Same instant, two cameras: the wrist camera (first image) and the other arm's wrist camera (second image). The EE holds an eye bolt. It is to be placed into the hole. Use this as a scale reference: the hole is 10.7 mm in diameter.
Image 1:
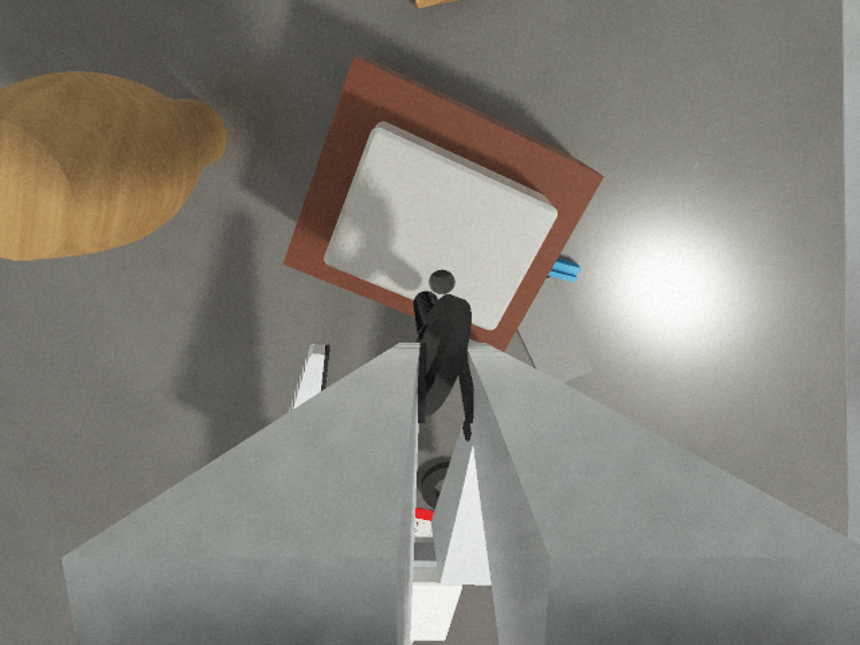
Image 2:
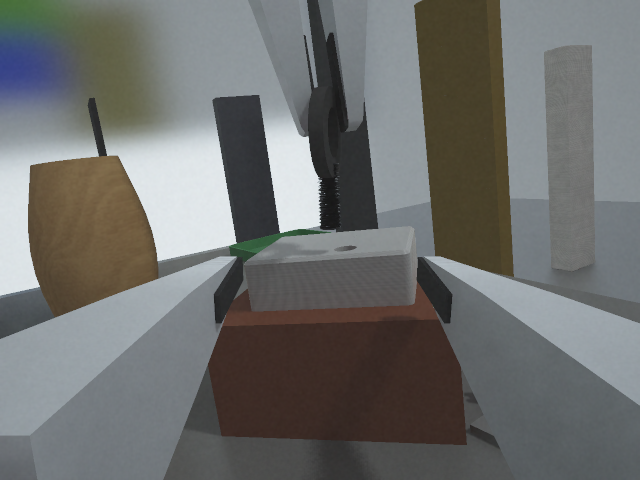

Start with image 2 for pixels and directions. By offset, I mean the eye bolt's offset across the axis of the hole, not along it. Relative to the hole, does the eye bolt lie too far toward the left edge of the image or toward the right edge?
It lies too far toward the left edge.

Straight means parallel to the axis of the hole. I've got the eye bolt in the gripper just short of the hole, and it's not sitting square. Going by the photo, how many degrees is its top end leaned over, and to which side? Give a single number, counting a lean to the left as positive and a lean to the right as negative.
-5°

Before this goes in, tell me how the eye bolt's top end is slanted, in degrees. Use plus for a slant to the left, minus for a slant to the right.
-5°

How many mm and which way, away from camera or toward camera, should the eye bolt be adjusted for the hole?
5.1 mm away from the camera.

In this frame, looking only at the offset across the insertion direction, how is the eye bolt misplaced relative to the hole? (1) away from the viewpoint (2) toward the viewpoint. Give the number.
2

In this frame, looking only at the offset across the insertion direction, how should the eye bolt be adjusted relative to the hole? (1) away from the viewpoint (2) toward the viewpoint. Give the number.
1
